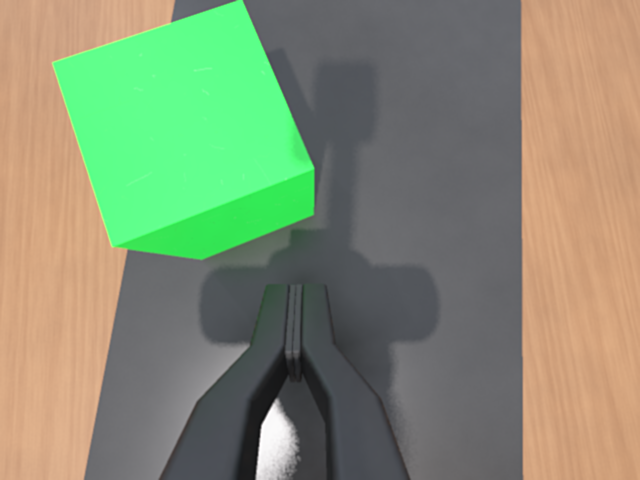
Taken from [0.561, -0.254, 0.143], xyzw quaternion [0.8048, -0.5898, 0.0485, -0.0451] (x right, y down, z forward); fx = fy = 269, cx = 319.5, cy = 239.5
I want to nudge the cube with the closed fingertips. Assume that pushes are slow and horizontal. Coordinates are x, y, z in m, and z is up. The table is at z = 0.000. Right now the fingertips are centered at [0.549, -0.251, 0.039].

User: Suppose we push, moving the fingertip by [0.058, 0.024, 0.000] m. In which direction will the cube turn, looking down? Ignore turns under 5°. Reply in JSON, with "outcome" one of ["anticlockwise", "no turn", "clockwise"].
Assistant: {"outcome": "anticlockwise"}

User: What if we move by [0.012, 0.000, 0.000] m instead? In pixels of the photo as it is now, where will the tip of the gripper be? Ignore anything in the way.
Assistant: [307, 271]
